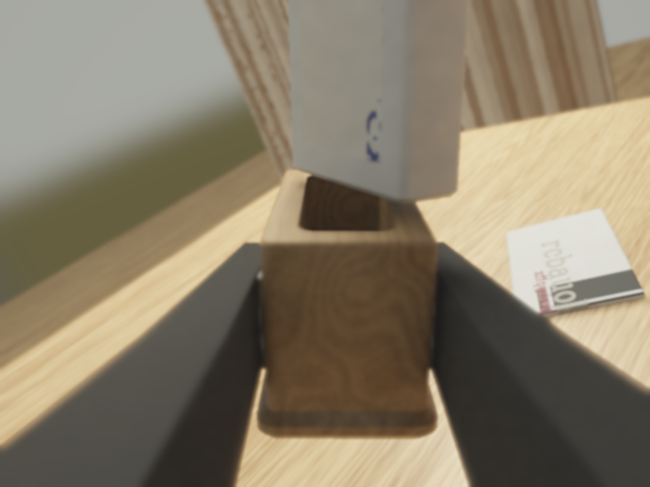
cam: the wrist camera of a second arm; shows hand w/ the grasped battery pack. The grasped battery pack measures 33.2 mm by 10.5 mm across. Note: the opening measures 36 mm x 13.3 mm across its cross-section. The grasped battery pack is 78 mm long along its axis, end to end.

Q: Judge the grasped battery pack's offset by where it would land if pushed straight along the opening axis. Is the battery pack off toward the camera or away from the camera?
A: away from the camera
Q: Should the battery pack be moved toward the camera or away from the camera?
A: toward the camera
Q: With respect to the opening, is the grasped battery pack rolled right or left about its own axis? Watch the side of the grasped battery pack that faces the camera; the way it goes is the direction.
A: right
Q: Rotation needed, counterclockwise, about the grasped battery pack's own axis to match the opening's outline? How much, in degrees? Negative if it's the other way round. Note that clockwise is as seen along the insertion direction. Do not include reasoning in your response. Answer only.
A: -30
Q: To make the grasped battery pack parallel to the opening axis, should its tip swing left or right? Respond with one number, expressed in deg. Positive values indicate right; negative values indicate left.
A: 0
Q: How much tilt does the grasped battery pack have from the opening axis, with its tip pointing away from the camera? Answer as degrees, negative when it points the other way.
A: -1
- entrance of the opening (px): (344, 197)
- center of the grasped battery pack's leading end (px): (365, 181)
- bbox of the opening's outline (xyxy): [298, 174, 396, 231]
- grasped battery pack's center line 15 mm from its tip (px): (366, 84)
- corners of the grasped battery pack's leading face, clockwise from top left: (295, 170), (338, 165), (453, 196), (403, 204)
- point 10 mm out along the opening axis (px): (345, 133)
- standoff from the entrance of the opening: 2 mm
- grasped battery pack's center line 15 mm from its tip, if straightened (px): (367, 84)
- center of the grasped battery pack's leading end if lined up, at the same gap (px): (344, 184)
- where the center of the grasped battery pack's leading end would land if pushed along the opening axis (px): (365, 194)
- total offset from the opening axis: 4 mm
